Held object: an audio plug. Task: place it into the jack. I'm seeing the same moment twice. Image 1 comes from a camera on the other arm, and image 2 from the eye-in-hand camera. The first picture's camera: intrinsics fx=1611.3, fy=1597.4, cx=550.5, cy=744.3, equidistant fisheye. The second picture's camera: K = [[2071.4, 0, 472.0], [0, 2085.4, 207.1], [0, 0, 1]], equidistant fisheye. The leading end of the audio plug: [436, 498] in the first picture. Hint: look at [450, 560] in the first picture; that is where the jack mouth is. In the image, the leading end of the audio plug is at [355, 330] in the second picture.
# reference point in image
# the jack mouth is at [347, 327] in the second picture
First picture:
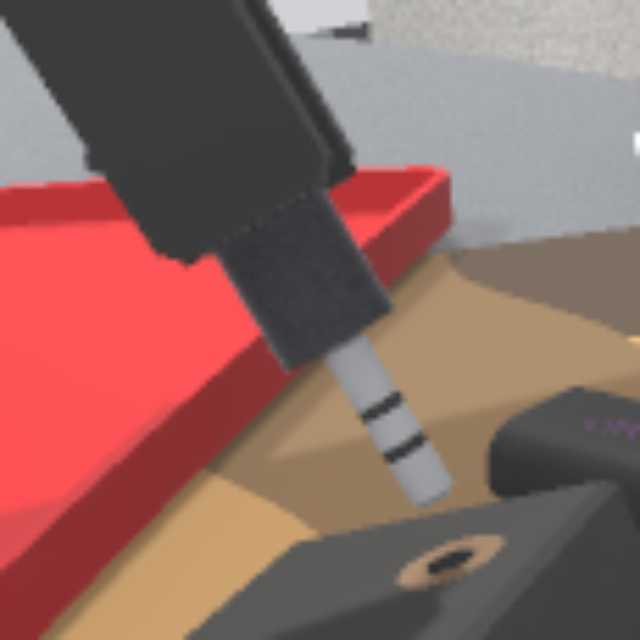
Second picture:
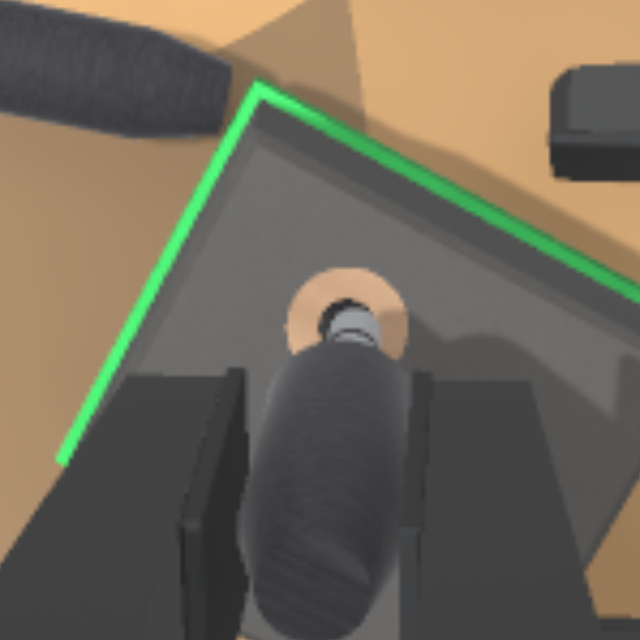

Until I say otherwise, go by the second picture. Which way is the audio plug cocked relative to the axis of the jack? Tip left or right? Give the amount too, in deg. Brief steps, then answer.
Tip at [355, 330]
30 mm back along its center line: [323, 524]
If it were straight, that would be at [368, 443]
The difference has a component of 45.7 px left
At about 18.3 px/mm, that's 45.7 / 18.3 = 2.5 mm
Its back end leans asin(2.5 / 30) = 5° that way, so its tip points right
Final answer: Right, 5°

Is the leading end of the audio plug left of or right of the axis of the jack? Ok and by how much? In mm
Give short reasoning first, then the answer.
Tip at [355, 330], jack at [347, 327]
Gap along the axis ≈ 5.2 mm
Pushed straight in, it lands at [354, 315]
Its miss has a component of 6.8 px right
Scale that way ≈ 14.1 px/mm
Offset = 6.8 / 14.1 = 0.5 mm
Final answer: Right, 0.5 mm

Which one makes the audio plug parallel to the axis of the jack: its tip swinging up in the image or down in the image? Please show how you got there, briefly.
Tip at [355, 330]
30 mm back along its center line: [323, 524]
If it were straight, that would be at [368, 443]
The difference has a component of 83.0 px down in the image
At about 17.68 px/mm, that's 83.0 / 17.68 = 4.7 mm
Its back end leans asin(4.7 / 30) = 9° that way, so its tip points up in the image
Final answer: Down

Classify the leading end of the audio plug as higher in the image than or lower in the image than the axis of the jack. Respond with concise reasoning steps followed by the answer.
Tip at [355, 330], jack at [347, 327]
Gap along the axis ≈ 5.2 mm
Pushed straight in, it lands at [354, 315]
Its miss has a component of 12.2 px up in the image
Scale that way ≈ 13.91 px/mm
Offset = 12.2 / 13.91 = 0.9 mm
Final answer: Higher
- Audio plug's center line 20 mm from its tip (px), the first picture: [299, 271]
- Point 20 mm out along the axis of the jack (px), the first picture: [351, 323]
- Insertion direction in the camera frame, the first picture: [0.34, 0.84, 0.42]
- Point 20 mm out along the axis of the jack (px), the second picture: [353, 393]
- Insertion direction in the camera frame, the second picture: [-0.08, -0.15, 0.99]
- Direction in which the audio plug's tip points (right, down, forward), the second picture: [0.01, -0.30, 0.95]
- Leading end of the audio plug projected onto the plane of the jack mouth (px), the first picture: [461, 559]

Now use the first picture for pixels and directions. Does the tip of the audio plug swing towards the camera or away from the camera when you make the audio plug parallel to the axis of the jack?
Away

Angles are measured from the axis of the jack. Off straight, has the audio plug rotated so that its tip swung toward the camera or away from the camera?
Toward the camera
